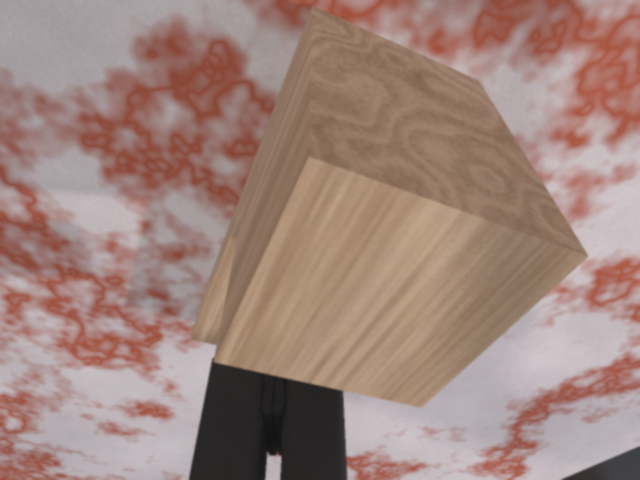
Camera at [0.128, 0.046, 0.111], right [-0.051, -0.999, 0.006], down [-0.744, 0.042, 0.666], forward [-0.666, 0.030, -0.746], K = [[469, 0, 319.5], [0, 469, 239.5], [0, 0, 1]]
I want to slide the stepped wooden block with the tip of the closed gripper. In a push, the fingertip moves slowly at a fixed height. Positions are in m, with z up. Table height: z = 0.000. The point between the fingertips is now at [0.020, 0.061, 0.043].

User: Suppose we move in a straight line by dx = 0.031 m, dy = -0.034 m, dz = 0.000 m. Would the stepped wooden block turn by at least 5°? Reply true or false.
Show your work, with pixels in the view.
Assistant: The push goes from [279, 377] to [420, 294].
In the view, it goes mostly right.
The center of mass is at [339, 226]. Projected to the push's height, it's at [342, 279].
The push's line passes below the center of mass.
Pushing right, below the center of mass, turns it counterclockwise.
Answer: true
